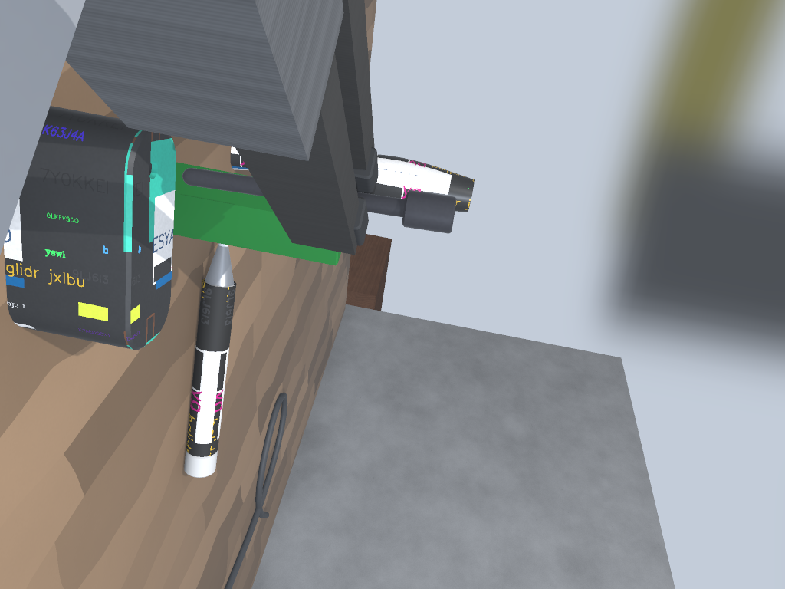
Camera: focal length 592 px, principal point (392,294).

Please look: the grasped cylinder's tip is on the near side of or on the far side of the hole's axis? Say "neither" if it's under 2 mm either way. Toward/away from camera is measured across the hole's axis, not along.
neither
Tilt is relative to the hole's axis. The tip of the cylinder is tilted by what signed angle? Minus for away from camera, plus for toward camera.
-2.2°
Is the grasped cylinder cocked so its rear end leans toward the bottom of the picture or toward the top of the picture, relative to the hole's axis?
up
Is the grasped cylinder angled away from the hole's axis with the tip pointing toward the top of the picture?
no
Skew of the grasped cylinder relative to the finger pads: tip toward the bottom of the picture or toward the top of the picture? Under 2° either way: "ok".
ok
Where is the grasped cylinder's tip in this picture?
(183,175)
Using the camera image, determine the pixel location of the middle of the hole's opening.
(153,169)
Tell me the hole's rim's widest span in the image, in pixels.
19 px
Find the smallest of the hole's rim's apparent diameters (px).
9 px
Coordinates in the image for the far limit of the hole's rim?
(157,170)
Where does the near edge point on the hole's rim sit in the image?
(148,168)
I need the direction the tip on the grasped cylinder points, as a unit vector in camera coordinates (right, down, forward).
[-0.98, -0.16, 0.08]
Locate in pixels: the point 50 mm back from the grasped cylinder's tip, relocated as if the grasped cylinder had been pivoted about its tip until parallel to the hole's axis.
(375,211)
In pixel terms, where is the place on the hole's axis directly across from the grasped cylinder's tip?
(183,175)
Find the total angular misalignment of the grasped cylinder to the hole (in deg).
3.0°
